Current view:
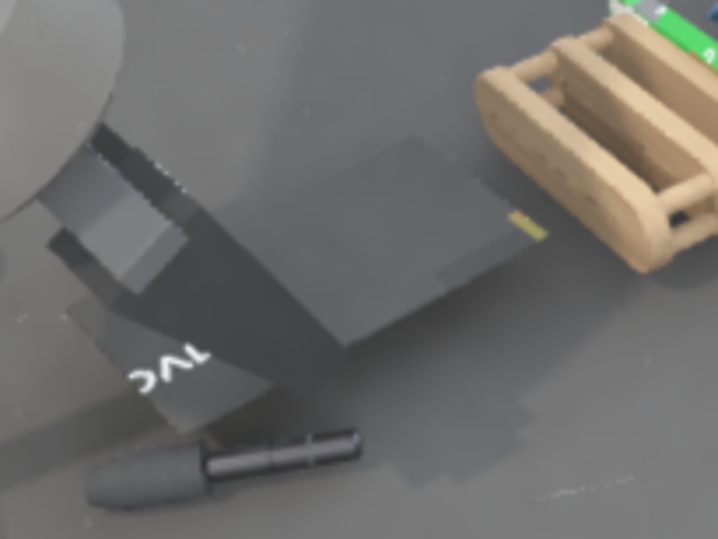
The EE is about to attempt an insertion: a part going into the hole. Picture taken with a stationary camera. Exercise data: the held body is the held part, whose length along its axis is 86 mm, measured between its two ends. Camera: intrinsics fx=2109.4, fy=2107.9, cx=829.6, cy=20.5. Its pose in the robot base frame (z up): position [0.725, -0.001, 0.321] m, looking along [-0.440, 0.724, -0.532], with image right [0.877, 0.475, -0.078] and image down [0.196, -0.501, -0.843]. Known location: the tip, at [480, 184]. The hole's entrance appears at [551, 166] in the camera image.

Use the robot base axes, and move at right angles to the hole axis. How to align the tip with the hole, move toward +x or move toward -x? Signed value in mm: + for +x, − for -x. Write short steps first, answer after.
Move toward the bottom of the picture ≈ 3.2 mm, along [0.55, -0.25, -0.79]
Move further from the camera ≈ -4.9 mm, along [-0.72, 0.33, -0.61]
x: 3.2 × 0.55 + -4.9 × -0.72 = 5.3 mm
Answer: +5.3

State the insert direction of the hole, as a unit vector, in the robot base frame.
[0.42, 0.91, 0.00]

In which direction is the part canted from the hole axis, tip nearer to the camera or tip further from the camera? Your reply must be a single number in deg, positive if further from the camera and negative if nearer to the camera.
+4

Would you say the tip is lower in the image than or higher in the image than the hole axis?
Higher

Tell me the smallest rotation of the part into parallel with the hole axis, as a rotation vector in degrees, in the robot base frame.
[0, 0, -4]

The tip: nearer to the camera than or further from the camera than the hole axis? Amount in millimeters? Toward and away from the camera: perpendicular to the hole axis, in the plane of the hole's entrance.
Can't tell exactly from this view: somewhere between 3.0 mm further and 13.0 mm further. I'd look again from closer, or from another side.

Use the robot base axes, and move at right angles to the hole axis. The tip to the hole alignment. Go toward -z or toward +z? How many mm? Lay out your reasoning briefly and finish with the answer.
Move toward the bottom of the picture ≈ 3.2 mm, along [0.55, -0.25, -0.79]
Move further from the camera ≈ -4.9 mm, along [-0.72, 0.33, -0.61]
z: 3.2 × -0.79 + -4.9 × -0.61 = 0.5 mm
Answer: +z, 0.5 mm

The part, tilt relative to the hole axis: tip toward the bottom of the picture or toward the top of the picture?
Up

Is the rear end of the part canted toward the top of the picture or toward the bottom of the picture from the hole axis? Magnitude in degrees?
Down, 2 degrees

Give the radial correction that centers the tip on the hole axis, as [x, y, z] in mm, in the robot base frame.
[5.3, -2.4, 0.4]
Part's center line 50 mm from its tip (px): [280, 287]
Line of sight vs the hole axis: 70 degrees
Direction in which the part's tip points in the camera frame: [0.75, -0.39, 0.53]
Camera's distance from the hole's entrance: 47.7 cm
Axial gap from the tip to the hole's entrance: 15.2 mm
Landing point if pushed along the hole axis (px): [539, 156]
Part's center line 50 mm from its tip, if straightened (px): [272, 281]
